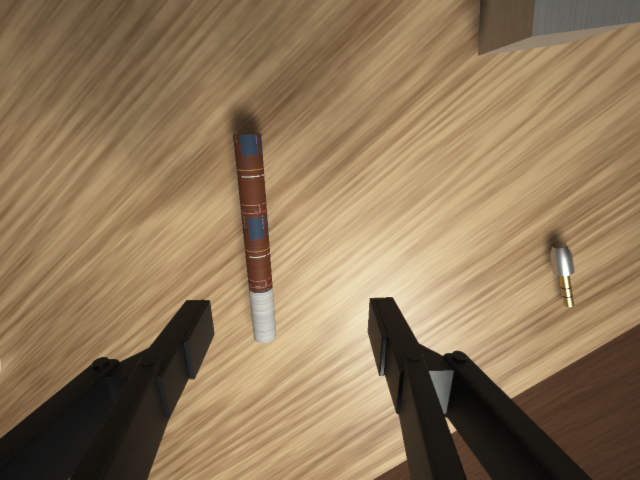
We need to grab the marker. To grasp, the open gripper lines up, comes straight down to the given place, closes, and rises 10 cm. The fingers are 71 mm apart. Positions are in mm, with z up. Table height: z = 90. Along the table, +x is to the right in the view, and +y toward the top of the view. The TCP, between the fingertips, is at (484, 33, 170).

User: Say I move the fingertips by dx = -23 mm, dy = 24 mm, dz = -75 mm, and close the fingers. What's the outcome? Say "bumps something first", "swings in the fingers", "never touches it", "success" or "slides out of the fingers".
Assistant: success

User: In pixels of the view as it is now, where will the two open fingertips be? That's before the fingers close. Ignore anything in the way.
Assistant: (204, 218) and (315, 217)

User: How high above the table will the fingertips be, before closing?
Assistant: 5 mm

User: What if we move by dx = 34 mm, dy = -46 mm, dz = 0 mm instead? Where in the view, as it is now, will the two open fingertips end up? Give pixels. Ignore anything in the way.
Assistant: (290, 393) and (429, 390)
